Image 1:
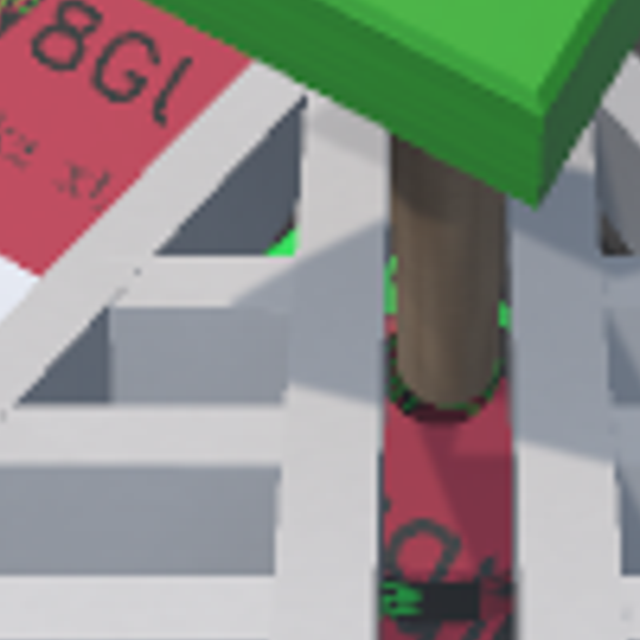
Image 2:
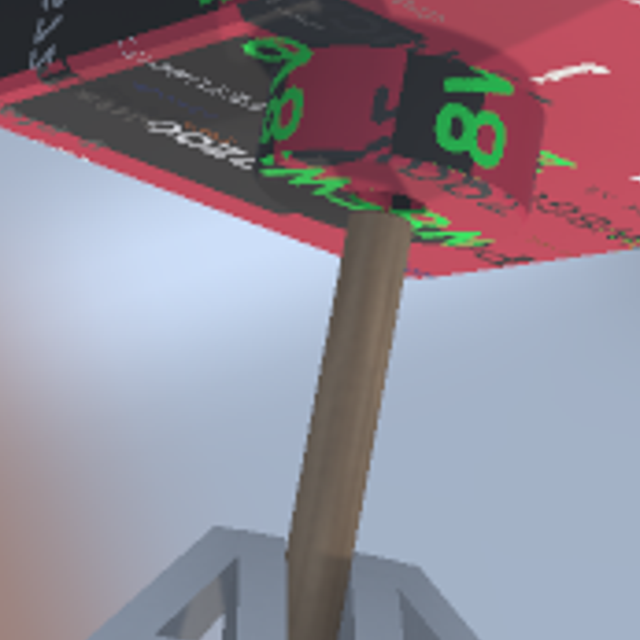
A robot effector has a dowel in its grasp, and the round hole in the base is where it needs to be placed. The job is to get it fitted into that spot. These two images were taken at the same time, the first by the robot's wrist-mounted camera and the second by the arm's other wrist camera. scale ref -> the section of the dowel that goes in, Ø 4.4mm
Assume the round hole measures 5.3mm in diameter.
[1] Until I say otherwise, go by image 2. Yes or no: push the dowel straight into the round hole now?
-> Yes. It's lined up and straight, so guide it straight in.
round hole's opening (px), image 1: [440, 367]
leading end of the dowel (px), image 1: [447, 358]
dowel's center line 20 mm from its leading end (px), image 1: [447, 199]
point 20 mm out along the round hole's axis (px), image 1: [439, 211]
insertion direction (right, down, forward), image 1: [0.00, 0.43, 0.90]
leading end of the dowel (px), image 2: [381, 218]
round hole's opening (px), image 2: [389, 203]
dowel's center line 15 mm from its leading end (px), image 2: [341, 432]
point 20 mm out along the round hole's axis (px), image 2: [336, 489]
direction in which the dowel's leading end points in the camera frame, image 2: [0.18, -0.96, 0.19]
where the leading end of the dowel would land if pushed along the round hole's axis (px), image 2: [384, 202]
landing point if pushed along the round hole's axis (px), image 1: [447, 366]
